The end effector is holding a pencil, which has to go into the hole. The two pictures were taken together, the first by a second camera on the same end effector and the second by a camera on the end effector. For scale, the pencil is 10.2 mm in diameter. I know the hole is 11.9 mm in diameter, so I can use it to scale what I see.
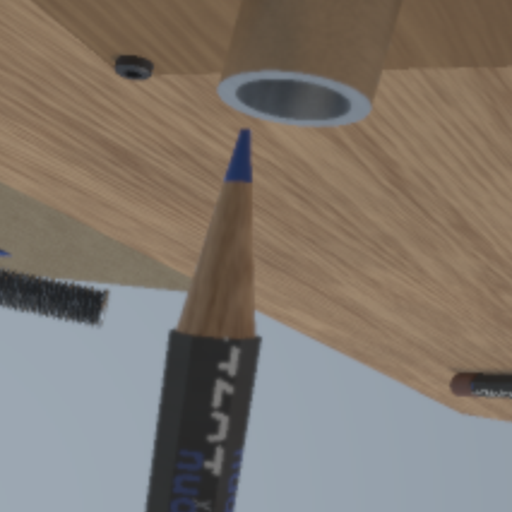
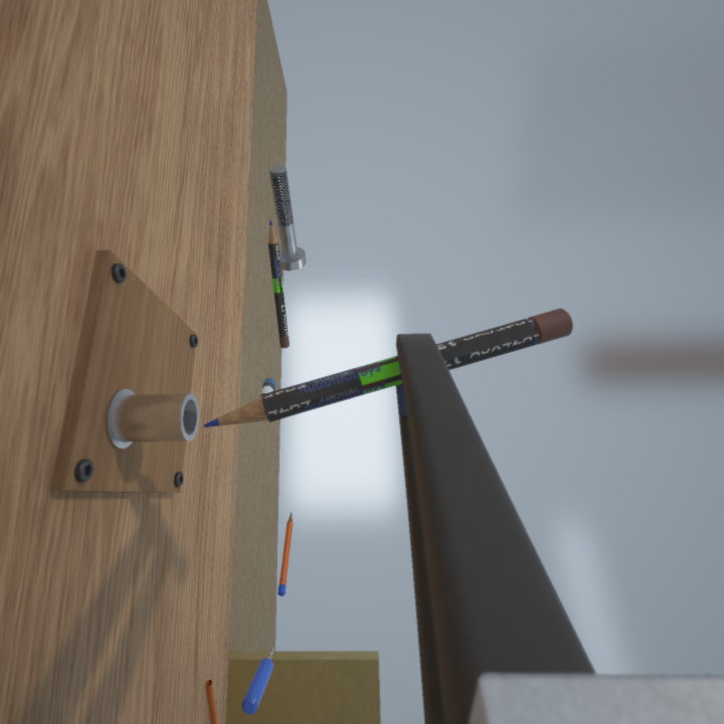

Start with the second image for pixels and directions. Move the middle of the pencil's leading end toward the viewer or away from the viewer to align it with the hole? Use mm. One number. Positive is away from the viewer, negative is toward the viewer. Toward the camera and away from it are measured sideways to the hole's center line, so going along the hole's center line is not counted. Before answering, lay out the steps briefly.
The second image: leading end at (204, 426), hole at (190, 417)
The first image: leading end at (245, 128), hole at (292, 100)
Let g be the gap along the axis, d the offset away from the second image's camera, and s the offset downward in the second image
s ≈ 3.0 mm
In the second image it looks 4.6 mm out along the axis: 0.93 g + 0.37 d = 4.6
In the first image it looks -3.9 mm across the axis (right is positive): -0.82 d - 0.57 s = -3.9
Solving: g = 3.9 mm, d = 2.7 mm
=> -2.7
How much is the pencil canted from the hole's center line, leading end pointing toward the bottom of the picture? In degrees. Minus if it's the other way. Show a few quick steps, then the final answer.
Leading end at (204, 426)
50 mm back along its center line: (346, 385)
If it were straight, that would be at (351, 423)
The difference has a component of 38.8 px toward the top of the picture
At about 2.96 px/mm, that's 38.8 / 2.96 = 13.1 mm
Its tail end leans asin(13.1 / 50) = 15° that way, so its leading end points toward the bottom of the picture
=> 15
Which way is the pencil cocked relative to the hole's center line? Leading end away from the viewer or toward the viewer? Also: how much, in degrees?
2 degrees toward
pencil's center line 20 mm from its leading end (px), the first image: (217, 318)
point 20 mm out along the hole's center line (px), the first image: (240, 287)
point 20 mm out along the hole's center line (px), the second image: (249, 416)
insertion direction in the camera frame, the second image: [-1.00, 0.02, 0.03]
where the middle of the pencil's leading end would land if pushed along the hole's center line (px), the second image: (193, 426)
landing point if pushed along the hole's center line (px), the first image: (255, 91)
